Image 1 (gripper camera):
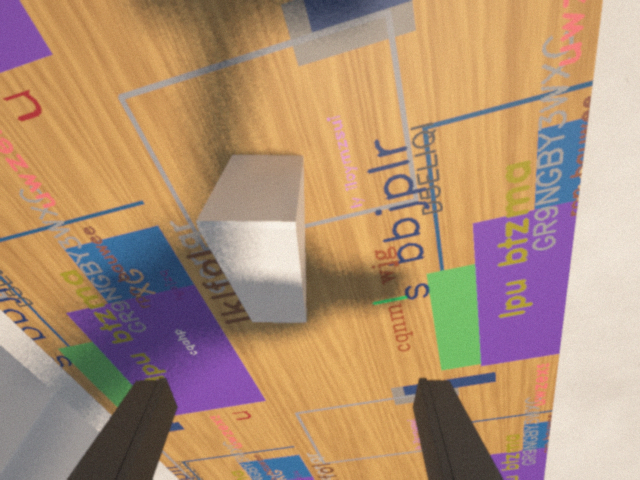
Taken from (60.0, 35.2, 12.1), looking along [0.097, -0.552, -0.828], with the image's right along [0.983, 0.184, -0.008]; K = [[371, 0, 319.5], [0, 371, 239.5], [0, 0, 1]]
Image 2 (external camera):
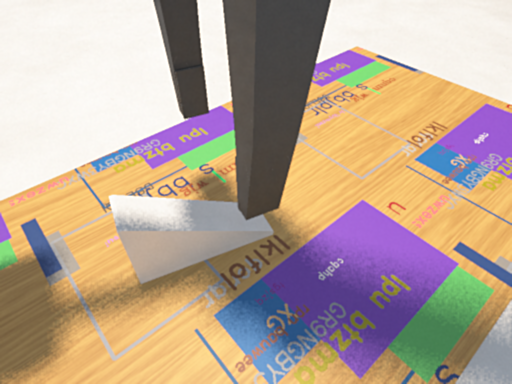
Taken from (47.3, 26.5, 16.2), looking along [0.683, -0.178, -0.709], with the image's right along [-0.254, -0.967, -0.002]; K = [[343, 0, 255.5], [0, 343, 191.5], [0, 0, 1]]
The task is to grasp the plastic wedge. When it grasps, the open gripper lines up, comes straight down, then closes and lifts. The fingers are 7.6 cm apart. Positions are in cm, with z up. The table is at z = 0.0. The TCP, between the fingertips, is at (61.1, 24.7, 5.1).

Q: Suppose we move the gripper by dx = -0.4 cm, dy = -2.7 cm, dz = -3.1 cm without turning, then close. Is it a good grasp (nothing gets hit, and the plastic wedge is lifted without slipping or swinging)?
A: No
